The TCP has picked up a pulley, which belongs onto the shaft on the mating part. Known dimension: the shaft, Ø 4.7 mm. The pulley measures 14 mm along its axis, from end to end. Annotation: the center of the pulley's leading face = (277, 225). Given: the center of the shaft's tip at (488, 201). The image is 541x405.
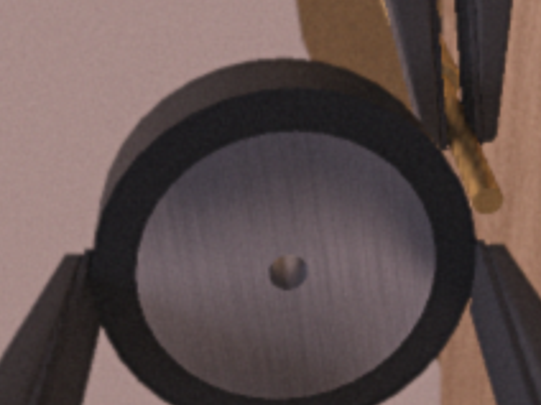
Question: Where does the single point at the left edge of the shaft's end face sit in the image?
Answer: (472, 205)

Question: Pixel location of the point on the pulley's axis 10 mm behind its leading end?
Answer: (285, 258)

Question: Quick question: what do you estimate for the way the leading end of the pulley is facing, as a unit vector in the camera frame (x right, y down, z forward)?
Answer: [-0.12, -0.36, 0.92]

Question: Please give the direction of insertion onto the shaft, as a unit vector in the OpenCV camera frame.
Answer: [-0.07, -0.52, 0.85]

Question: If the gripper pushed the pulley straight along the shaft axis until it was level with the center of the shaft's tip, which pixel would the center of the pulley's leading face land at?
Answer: (274, 197)

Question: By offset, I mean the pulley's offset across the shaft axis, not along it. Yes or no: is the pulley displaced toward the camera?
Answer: Yes

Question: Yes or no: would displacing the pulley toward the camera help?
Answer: No

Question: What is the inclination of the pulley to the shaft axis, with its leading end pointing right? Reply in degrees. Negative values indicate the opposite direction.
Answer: -5

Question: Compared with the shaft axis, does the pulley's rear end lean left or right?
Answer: Right

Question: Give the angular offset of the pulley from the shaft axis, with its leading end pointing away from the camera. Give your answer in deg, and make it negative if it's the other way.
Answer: 9

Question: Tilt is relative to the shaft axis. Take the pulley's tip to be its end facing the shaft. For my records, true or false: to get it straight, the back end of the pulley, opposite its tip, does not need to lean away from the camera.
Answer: False
